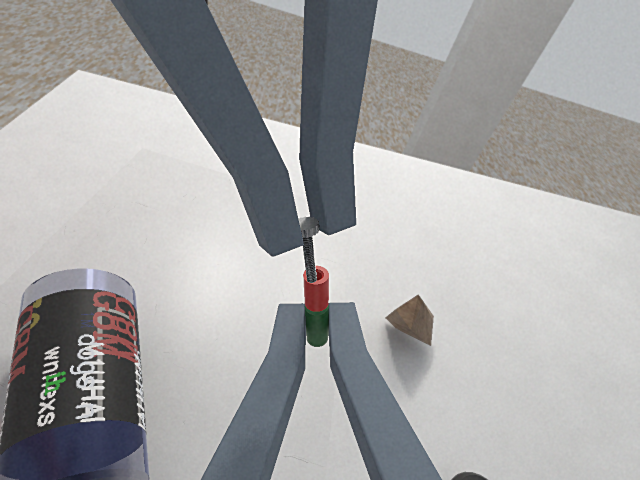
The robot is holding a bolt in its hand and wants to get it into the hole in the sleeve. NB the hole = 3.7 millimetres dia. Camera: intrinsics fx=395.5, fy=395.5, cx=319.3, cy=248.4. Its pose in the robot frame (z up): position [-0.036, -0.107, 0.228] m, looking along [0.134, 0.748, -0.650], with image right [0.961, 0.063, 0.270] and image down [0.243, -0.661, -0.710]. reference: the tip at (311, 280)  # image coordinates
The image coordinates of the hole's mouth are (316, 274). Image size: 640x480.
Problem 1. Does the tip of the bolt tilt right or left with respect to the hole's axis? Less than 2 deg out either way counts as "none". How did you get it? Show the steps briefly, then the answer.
Tip at (311, 280)
10 mm back along its center line: (308, 251)
If it were straight, that would be at (311, 254)
The difference has a component of 2.5 px left
At about 3.67 px/mm, that's 2.5 / 3.67 = 0.7 mm
Its rear end leans asin(0.7 / 10) = 4° that way, so its tip points right
=> right
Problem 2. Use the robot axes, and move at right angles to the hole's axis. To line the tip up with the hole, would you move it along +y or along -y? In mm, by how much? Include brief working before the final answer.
Move right ≈ 1.3 mm, along [0.96, 0.09, 0.28]
Move to the far side ≈ 4.0 mm, along [-0.09, 1.00, -0.01]
y: 1.3 × 0.09 + 4.0 × 1.0 = 4.1 mm
=> +y, 4.1 mm
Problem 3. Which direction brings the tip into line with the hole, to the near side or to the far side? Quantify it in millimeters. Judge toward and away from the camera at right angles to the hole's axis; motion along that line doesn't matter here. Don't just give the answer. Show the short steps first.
Tip at (311, 280), hole at (316, 274)
Gap along the axis ≈ 2.0 mm
Pushed straight in, it lands at (312, 284)
Its miss has a component of 9.8 px to the near side
Scale that way ≈ 2.48 px/mm
Offset = 9.8 / 2.48 = 4.0 mm
=> far side, 4.0 mm
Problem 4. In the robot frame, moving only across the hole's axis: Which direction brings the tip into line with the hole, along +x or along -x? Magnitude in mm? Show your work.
Move right ≈ 1.3 mm, along [0.96, 0.09, 0.28]
Move to the far side ≈ 4.0 mm, along [-0.09, 1.00, -0.01]
x: 1.3 × 0.96 + 4.0 × -0.09 = 0.9 mm
=> +x, 0.9 mm
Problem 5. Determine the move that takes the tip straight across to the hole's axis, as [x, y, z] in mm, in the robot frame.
[0.8, 4.1, 0.3]
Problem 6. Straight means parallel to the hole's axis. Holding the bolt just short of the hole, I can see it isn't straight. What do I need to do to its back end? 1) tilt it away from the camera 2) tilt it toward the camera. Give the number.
2
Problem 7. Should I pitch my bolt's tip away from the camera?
Yes.
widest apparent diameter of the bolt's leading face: 10 px
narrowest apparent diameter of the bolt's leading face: 6 px
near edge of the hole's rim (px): (316, 279)
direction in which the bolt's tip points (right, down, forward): [0.08, 0.83, 0.55]
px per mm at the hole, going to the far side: 2.4
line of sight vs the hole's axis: 44 deg
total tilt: 10 deg
